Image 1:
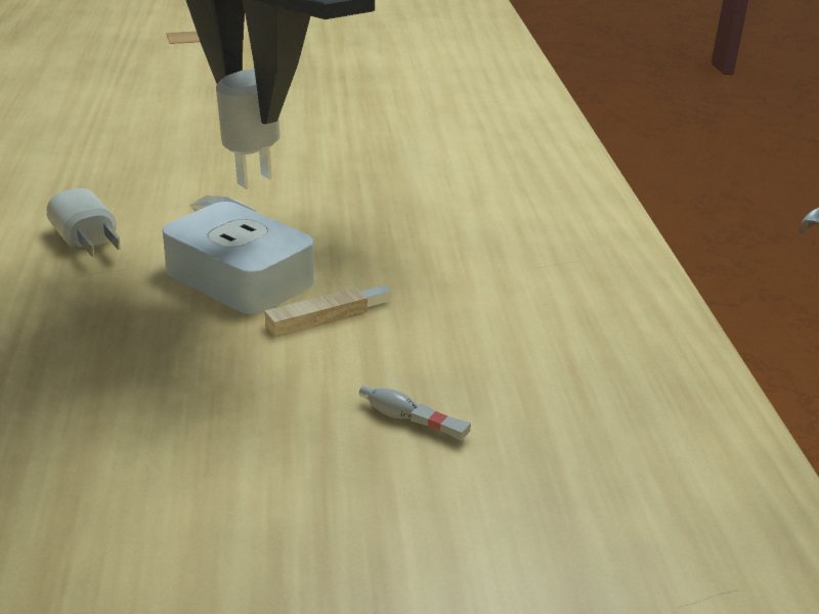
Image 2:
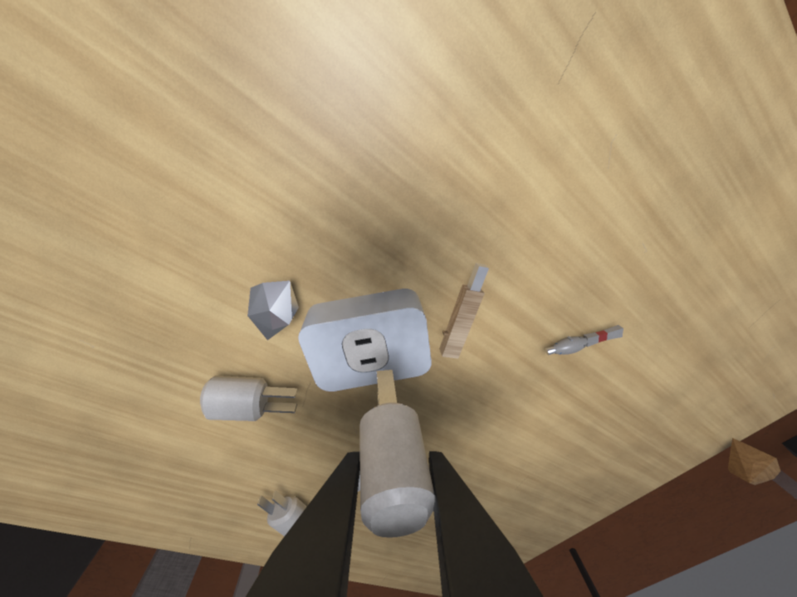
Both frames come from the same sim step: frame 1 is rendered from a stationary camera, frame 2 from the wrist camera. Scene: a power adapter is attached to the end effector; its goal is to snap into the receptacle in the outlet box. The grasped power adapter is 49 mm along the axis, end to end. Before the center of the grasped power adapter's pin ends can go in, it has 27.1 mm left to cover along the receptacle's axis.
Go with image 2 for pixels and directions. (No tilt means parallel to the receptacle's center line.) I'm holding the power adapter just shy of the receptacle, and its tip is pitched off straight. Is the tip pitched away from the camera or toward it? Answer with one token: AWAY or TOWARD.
TOWARD

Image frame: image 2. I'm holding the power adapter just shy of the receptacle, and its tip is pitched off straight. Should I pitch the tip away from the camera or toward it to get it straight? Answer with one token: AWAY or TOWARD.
AWAY

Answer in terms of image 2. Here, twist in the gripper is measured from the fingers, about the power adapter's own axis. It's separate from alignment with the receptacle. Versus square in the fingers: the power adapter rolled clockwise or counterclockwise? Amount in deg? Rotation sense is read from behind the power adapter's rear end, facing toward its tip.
1° clockwise

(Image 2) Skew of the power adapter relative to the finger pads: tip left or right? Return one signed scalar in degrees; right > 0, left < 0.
-7

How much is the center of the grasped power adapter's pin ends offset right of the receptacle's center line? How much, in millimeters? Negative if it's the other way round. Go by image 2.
8.1

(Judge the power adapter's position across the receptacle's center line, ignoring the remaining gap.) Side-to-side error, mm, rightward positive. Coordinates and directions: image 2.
8.1 mm

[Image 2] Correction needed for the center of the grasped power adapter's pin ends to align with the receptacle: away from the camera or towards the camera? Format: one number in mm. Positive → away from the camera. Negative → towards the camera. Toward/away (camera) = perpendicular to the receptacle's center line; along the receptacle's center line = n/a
4.9

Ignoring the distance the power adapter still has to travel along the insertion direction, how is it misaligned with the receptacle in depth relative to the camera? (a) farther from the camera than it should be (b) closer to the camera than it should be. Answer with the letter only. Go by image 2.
b

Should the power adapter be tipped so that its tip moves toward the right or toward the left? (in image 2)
Its tip should move toward the right.

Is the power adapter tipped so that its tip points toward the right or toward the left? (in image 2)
Its tip points toward the left.

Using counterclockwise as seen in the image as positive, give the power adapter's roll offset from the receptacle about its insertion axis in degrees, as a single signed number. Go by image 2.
-9

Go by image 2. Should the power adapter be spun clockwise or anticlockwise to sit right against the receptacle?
anticlockwise

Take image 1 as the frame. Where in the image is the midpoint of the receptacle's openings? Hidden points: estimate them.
[237, 232]

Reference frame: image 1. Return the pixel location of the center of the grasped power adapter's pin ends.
[254, 181]

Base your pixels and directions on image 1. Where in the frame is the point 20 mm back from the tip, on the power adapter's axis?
[251, 141]

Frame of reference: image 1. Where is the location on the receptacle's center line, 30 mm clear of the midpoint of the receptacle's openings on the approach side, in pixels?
[234, 172]

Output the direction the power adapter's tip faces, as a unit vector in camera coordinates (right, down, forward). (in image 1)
[-0.01, 0.81, 0.58]

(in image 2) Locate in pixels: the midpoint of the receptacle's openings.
[365, 351]

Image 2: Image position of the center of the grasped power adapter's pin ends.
[384, 381]

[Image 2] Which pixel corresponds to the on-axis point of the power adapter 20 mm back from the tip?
[389, 425]

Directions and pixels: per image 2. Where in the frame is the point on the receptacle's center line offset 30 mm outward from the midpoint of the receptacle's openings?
[365, 396]

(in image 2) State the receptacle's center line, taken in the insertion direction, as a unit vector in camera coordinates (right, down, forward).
[-0.09, -0.47, 0.88]

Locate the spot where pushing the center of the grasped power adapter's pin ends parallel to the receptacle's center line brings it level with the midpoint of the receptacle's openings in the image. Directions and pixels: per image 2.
[381, 343]

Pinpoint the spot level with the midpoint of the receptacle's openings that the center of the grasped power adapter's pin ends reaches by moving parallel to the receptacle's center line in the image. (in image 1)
[256, 236]
